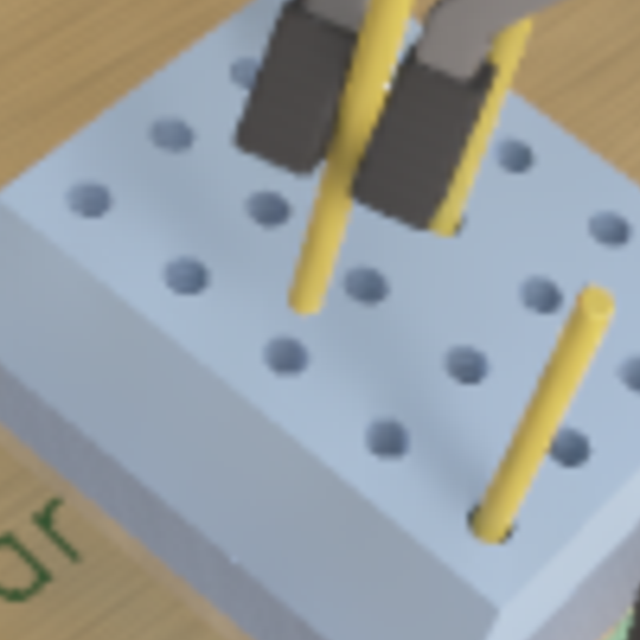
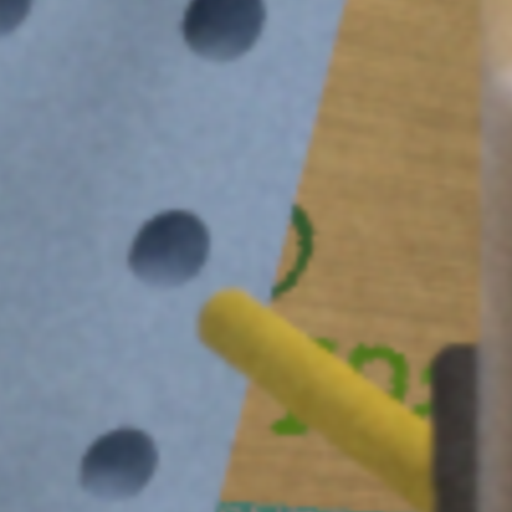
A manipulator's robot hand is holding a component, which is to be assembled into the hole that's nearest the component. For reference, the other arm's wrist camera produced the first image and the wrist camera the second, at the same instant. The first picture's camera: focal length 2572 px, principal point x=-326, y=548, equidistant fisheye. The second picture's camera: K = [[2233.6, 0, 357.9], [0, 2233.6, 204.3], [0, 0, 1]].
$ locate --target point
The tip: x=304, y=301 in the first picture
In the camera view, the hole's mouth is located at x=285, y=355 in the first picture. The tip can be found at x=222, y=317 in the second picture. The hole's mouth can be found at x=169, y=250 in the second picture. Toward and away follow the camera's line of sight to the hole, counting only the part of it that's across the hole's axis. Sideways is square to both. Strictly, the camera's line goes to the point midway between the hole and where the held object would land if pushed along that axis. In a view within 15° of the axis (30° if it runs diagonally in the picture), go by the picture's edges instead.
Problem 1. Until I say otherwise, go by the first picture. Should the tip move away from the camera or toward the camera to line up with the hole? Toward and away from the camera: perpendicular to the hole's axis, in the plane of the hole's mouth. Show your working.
The first picture: tip at x=304, y=301, hole at x=285, y=355
The second picture: tip at x=222, y=317, hole at x=169, y=250
Let g be the gap along the axis, d the offset away from the first picture's camera, and s the offset to the right in the first picture
s ≈ 0.1 mm
In the first picture it looks 6.8 mm out along the axis: 0.62 g + 0.79 d = 6.8
In the second picture it looks 5.3 mm out along the axis: 0.56 g - 0.39 d - 0.73 s = 5.3
Solving: g = 10.1 mm, d = 0.7 mm
Final answer: toward
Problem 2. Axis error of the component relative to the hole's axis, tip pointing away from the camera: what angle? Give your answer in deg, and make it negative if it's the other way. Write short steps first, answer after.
Tip at x=304, y=301
50 mm back along its center line: x=378, y=46
If it were straight, that would be at x=397, y=8
The difference has a component of 40.3 px toward the camera
At about 6.81 px/mm, that's 40.3 / 6.81 = 5.9 mm
Its rear end leans asin(5.9 / 50) = 7° that way, so its tip points away from the camera
Final answer: 7
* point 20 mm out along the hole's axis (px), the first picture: x=318, y=253
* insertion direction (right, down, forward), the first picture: [0.00, 0.52, 0.85]
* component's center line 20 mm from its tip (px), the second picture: x=408, y=456
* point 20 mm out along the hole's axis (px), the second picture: x=303, y=385
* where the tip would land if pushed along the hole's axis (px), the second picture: x=159, y=252
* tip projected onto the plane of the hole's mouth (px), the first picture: x=287, y=351
